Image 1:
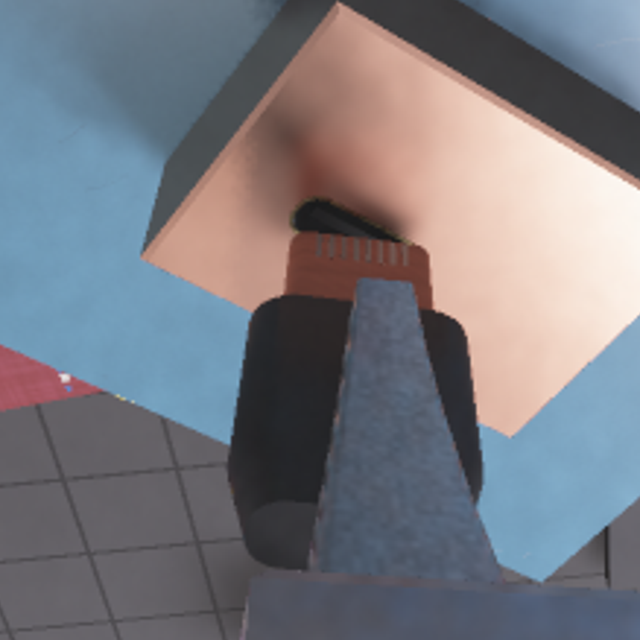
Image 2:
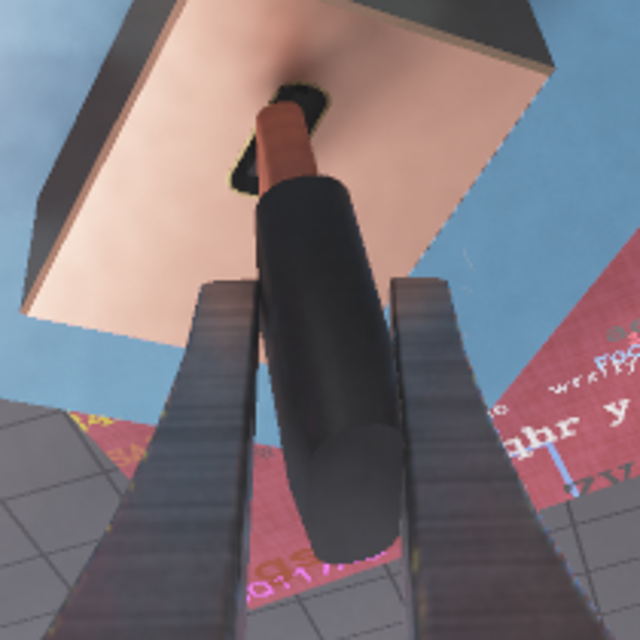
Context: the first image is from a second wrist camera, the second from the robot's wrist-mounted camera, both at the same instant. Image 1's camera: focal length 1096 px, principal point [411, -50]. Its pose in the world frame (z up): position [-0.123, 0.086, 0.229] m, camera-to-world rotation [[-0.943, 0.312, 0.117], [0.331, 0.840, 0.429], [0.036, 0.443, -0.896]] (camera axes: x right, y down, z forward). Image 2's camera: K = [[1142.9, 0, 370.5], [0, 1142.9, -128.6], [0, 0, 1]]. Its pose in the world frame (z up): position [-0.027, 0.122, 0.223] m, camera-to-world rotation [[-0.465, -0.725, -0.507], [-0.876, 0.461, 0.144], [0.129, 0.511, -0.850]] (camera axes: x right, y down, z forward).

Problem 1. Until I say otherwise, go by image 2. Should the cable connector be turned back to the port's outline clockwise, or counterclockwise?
clockwise
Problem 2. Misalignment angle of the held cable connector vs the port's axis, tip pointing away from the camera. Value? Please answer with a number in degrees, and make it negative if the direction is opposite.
1
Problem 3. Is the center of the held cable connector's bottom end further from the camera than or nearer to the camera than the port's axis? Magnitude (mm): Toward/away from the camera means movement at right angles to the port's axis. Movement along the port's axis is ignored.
0 mm
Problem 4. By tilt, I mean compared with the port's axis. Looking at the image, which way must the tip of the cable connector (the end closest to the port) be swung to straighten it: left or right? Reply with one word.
right
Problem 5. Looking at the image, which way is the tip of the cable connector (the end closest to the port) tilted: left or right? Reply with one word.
left
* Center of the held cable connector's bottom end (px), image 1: [359, 254]
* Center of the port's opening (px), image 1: [359, 240]
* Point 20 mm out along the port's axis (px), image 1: [357, 400]
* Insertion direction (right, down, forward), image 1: [-0.04, -0.44, 0.90]
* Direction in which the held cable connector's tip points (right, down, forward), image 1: [-0.04, -0.35, 0.94]
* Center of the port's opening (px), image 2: [277, 141]
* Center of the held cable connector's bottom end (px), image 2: [280, 158]
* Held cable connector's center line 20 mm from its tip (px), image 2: [320, 336]
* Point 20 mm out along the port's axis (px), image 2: [292, 318]
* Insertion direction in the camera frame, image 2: [-0.13, -0.51, 0.85]
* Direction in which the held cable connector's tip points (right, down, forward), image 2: [-0.23, -0.49, 0.84]
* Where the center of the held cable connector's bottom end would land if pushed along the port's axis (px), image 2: [278, 141]
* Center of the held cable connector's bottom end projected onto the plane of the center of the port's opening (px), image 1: [359, 239]
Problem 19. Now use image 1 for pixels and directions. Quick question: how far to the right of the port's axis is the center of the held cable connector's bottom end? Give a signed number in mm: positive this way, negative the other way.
0
